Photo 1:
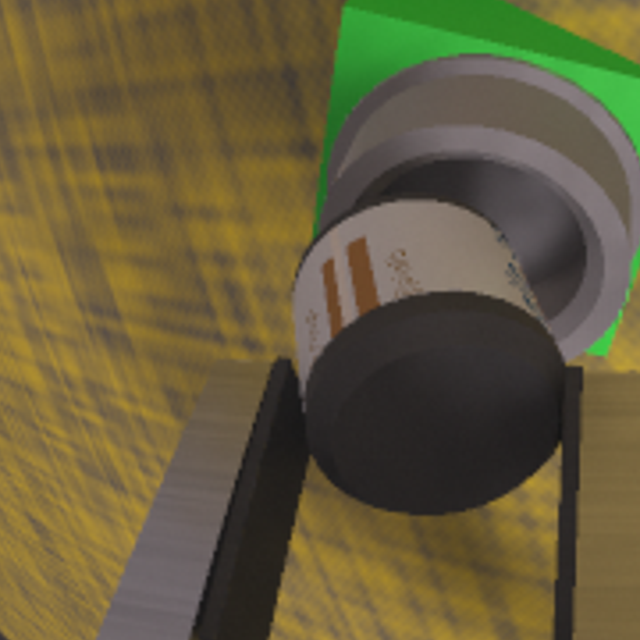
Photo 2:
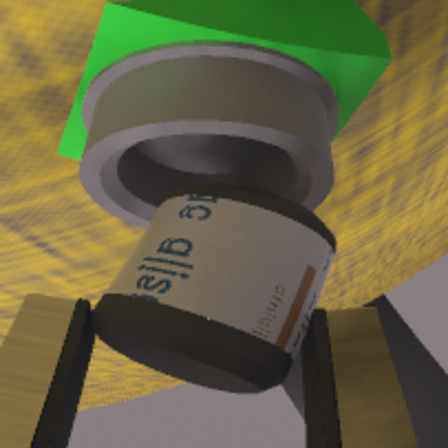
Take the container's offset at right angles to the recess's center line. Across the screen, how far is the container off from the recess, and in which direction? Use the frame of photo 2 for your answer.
7 mm to the right
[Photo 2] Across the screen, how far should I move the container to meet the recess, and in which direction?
7 mm to the left
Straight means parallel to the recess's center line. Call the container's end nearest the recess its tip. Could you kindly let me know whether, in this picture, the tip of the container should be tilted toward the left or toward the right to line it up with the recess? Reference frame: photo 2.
The tip should be tilted toward the left.
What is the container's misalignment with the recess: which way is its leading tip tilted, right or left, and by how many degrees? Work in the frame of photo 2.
Right, 19.6 degrees
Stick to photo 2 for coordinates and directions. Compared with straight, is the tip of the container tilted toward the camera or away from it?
The tip is tilted 2.5° toward the camera.
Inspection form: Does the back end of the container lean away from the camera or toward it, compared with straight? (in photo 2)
The back end leans 2.5° away from the camera.
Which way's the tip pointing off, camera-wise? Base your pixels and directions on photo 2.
Toward the camera.
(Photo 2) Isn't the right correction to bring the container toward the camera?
Yes
